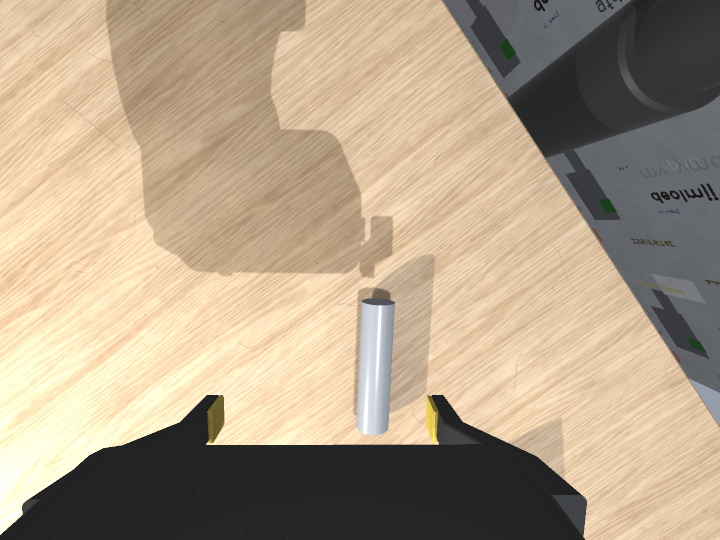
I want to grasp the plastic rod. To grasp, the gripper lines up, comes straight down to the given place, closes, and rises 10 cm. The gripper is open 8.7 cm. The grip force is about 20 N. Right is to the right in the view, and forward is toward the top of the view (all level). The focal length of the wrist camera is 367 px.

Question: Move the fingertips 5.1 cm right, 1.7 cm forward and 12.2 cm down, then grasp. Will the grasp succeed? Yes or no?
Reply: Yes
